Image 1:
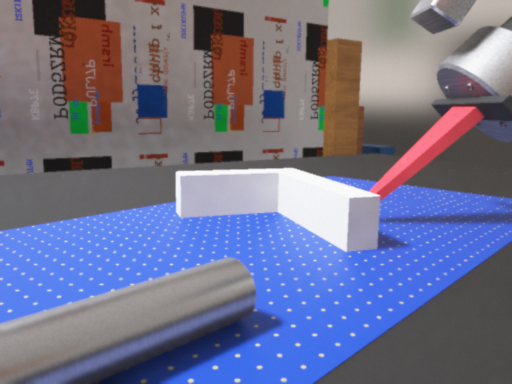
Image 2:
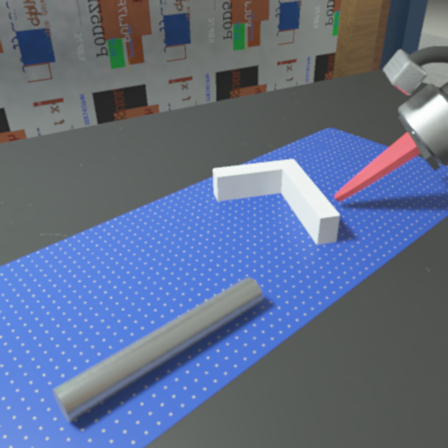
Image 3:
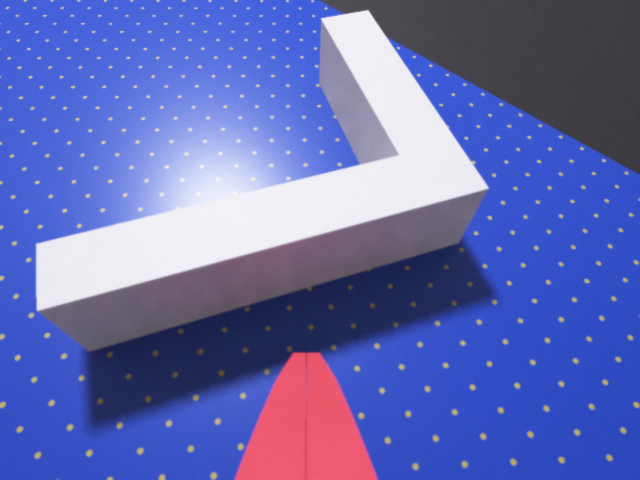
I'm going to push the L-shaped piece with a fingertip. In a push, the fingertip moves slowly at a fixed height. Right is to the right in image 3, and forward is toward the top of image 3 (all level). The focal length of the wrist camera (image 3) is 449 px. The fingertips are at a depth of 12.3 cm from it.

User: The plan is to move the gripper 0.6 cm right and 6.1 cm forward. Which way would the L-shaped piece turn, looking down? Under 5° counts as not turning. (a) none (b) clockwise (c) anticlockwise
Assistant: a
